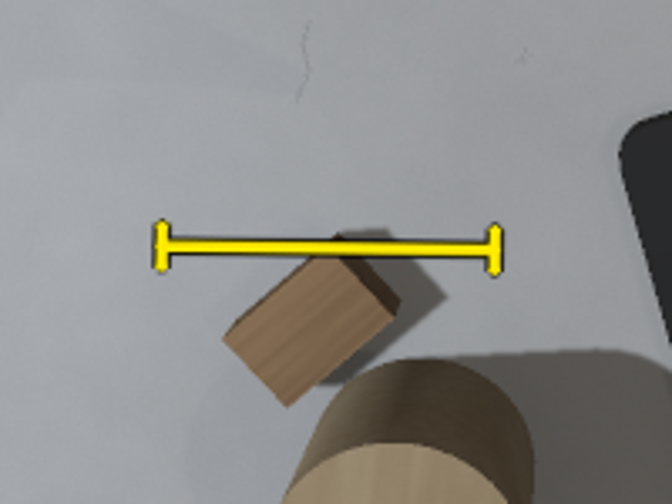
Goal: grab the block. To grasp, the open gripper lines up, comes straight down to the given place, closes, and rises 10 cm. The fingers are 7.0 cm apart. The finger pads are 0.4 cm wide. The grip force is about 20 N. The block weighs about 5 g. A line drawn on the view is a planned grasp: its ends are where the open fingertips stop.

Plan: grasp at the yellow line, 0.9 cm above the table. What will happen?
A finger catches its edge, and pushes it aside.
